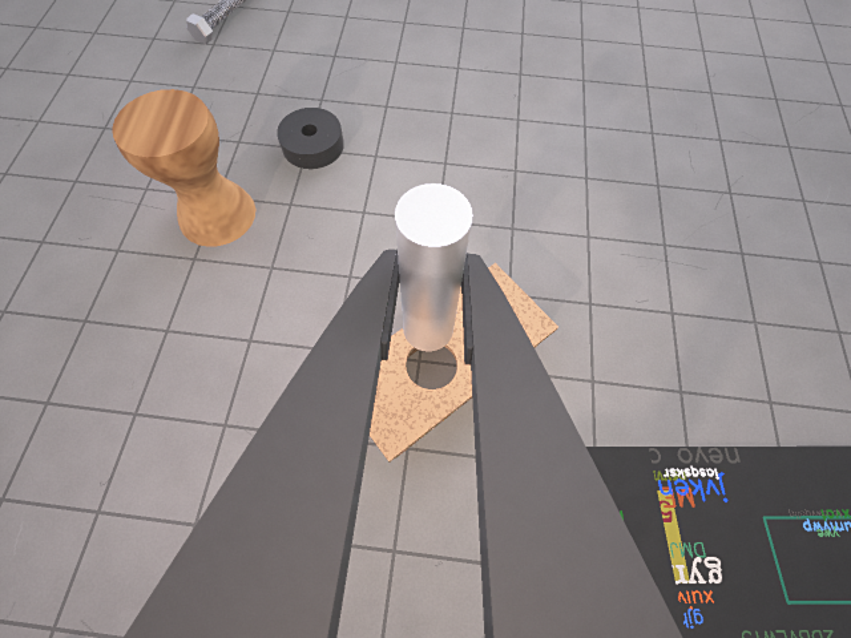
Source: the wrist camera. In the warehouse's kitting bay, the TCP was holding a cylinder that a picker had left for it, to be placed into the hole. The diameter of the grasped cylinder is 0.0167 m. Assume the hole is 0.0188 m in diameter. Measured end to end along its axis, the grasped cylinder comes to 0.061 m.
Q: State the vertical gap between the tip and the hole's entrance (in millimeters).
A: 18.5 mm
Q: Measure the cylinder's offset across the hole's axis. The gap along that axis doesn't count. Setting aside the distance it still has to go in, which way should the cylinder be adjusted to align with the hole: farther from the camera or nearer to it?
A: Nearer
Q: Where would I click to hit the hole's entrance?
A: (431, 364)
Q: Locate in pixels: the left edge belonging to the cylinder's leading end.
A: (403, 326)
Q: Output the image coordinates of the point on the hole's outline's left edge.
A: (405, 362)
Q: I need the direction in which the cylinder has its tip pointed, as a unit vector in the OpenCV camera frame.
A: [-0.01, 0.42, 0.91]
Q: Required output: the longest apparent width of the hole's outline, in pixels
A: 52 px
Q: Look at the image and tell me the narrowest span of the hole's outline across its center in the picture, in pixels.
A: 49 px
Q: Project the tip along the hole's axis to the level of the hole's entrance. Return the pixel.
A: (427, 348)
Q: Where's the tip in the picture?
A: (428, 327)
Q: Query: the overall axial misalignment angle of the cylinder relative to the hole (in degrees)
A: 0.2°
